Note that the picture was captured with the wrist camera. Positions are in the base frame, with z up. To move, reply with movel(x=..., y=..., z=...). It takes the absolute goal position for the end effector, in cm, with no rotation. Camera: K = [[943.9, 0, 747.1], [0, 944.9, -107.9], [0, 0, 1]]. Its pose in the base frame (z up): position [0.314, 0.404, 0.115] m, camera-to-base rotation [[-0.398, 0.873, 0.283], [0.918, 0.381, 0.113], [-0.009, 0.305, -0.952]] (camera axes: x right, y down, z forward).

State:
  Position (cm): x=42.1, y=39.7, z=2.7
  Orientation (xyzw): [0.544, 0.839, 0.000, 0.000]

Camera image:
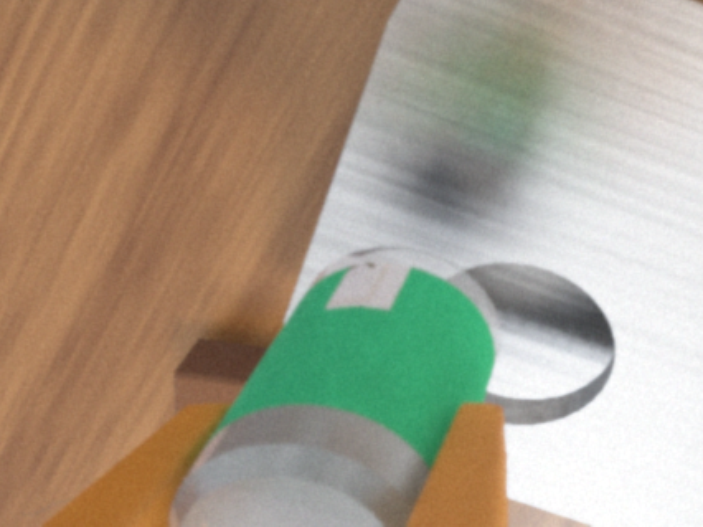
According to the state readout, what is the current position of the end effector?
x=42.1, y=39.7, z=2.7

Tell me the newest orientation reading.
[0.544, 0.839, 0.000, 0.000]
